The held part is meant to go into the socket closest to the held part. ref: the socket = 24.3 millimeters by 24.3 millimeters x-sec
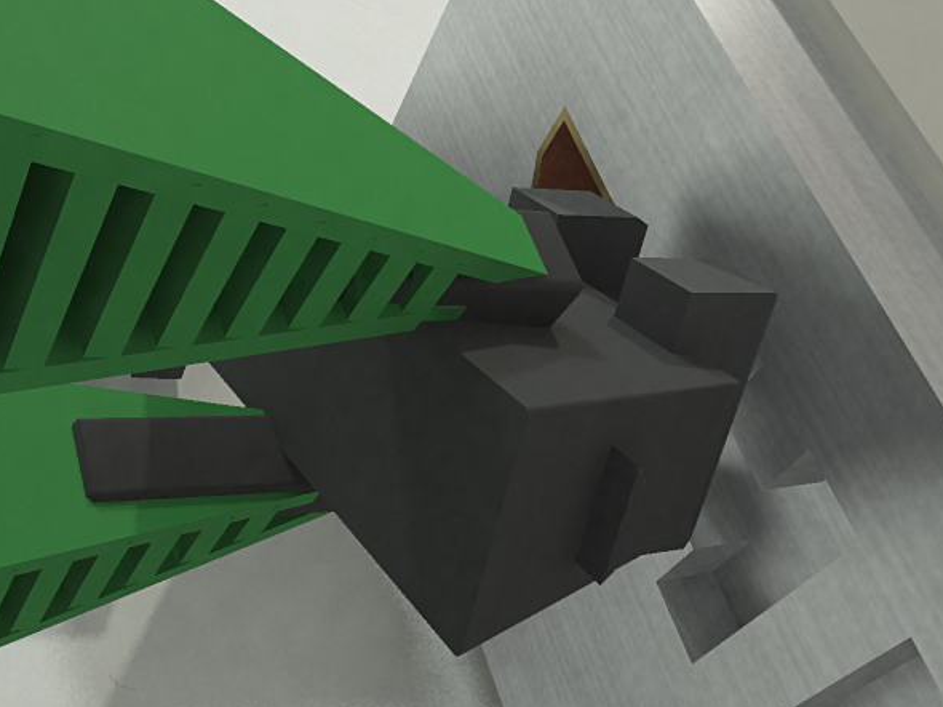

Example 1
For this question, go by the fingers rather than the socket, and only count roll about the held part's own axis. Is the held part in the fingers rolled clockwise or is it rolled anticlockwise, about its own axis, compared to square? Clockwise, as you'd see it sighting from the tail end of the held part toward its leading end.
anticlockwise
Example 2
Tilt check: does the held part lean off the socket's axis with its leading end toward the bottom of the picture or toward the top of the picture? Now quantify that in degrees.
down, 1 degree
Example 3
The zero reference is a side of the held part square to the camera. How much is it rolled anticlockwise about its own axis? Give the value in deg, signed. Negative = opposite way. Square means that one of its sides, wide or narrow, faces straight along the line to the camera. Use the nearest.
-28
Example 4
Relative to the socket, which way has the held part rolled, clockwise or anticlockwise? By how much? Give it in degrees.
anticlockwise, 29 degrees
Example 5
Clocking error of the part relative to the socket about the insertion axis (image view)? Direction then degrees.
CCW 29 deg
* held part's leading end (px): [645, 362]
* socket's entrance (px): [706, 480]
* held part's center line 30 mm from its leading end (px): [341, 375]
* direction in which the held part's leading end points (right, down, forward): [0.86, -0.04, 0.51]
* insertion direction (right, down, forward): [0.90, -0.07, 0.43]
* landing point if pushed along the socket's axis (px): [690, 358]
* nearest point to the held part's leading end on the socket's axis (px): [660, 487]
